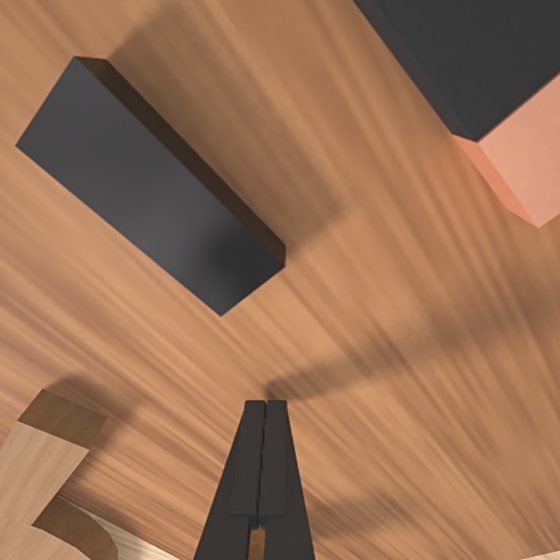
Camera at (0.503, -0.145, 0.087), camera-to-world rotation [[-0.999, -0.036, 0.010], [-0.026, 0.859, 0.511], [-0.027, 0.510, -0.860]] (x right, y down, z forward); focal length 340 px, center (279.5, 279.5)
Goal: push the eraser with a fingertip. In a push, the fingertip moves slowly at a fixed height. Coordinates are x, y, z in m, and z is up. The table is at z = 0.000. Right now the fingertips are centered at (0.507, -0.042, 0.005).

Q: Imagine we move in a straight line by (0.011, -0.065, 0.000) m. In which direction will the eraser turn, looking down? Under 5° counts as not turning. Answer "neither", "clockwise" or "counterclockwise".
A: counterclockwise

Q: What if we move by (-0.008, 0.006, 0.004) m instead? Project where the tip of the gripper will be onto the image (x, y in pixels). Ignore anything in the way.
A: (287, 428)

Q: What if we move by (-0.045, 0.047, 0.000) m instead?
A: (368, 485)
